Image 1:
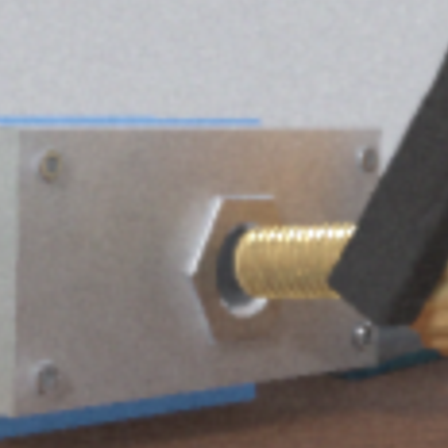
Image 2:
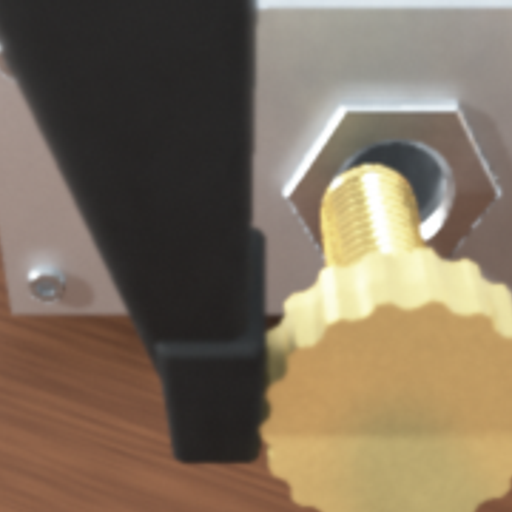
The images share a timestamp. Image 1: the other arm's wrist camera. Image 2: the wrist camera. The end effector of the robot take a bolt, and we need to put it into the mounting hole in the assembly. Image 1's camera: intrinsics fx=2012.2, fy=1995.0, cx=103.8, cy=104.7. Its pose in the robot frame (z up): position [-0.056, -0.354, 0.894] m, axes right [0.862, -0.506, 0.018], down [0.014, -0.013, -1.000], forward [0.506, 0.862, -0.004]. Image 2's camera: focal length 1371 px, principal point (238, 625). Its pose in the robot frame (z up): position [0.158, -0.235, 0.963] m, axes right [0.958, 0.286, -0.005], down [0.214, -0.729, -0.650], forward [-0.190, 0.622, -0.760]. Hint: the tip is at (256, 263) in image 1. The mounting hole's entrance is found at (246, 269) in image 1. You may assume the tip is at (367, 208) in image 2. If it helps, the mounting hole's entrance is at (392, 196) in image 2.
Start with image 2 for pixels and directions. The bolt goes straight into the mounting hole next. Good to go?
Not yet. Swing the bolt's back end 4.9° to the far side, pivoting on its tip. Move the bolt 3.2 mm right and 2.0 mm to the far side. Then push it straight in.
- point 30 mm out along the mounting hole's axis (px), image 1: (397, 283)
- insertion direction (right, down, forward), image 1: [-0.73, -0.02, 0.68]
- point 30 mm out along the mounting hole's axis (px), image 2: (411, 343)
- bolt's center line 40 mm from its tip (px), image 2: (398, 394)
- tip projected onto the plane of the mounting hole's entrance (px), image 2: (365, 186)
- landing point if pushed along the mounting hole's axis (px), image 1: (232, 261)
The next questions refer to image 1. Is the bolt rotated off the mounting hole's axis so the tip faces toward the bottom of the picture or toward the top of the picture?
down
